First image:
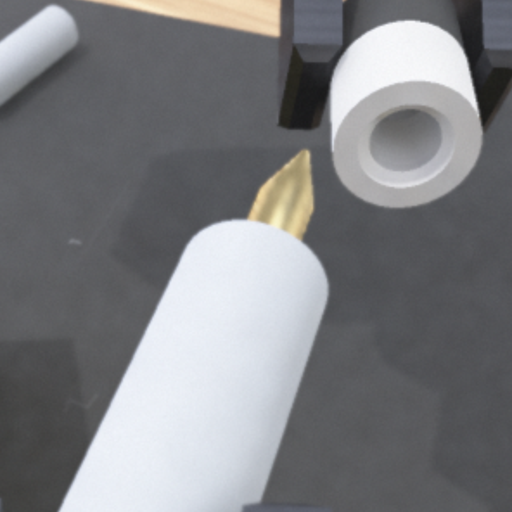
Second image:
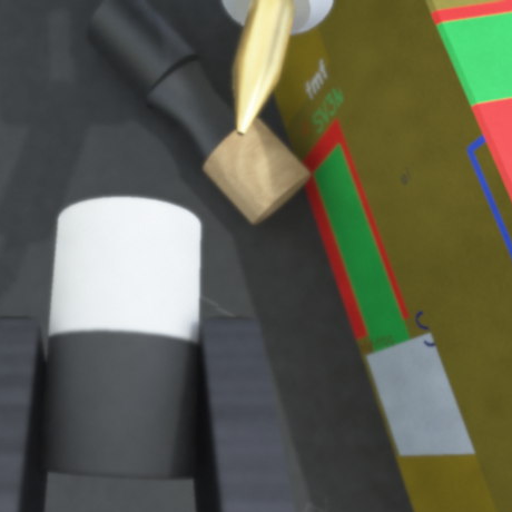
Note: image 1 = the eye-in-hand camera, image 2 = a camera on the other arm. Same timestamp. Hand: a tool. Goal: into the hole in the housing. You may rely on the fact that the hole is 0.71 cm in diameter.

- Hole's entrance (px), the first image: [406, 147]
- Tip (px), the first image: [305, 153]
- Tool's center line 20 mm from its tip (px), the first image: [245, 299]
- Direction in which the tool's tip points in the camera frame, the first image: [0.34, -0.74, 0.58]
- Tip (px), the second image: [240, 133]
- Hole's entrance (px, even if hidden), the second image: [129, 225]
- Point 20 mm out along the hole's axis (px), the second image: [138, 54]
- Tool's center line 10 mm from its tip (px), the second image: [261, 52]
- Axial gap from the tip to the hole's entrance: 8.7 mm
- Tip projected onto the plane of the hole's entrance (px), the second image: [240, 216]
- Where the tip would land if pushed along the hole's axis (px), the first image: [305, 103]
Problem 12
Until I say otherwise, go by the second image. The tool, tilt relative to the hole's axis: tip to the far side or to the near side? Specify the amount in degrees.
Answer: 5° to the near side
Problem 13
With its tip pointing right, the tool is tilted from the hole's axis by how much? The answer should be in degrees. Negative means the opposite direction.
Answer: -12
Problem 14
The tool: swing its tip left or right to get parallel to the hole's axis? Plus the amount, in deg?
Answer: 12° right
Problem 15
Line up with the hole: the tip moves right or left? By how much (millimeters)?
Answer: 10.8 mm left
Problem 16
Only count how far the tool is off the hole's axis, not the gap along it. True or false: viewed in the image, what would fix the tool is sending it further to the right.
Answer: False
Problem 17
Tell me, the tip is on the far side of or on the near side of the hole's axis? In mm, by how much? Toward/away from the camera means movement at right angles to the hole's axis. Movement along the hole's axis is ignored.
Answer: 3.1 mm to the near side
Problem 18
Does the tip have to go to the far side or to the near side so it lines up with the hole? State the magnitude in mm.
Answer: 3.1 mm to the far side
